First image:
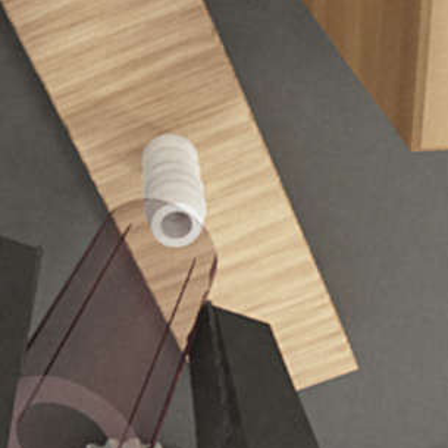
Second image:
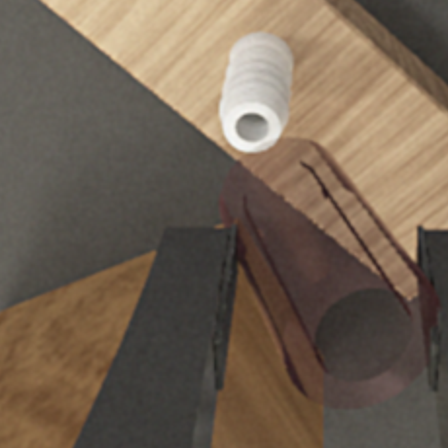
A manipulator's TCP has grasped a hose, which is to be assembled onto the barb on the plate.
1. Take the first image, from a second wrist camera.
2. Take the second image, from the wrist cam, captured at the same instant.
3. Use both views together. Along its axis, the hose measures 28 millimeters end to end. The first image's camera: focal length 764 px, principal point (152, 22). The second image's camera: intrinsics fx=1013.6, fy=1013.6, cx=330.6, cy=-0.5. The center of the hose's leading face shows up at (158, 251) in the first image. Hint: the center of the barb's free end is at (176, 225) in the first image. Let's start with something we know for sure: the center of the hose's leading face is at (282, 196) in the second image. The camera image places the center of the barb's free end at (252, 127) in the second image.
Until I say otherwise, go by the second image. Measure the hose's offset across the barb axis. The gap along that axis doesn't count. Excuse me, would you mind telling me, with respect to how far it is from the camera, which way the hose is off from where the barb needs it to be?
Too far from the camera
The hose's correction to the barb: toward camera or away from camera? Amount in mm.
Toward camera, 2.0 mm.
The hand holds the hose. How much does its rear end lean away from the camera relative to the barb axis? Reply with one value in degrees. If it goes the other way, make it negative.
-10
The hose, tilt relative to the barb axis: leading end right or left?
left
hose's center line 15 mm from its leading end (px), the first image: (115, 339)
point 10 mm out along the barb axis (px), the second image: (245, 173)
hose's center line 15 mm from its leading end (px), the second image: (321, 262)
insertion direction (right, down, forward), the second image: [0.00, -0.40, 0.92]
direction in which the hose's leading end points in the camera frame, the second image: [-0.30, -0.25, 0.92]
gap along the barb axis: 11.0 mm
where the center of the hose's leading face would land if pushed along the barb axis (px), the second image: (286, 145)
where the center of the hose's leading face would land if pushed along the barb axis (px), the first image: (154, 200)
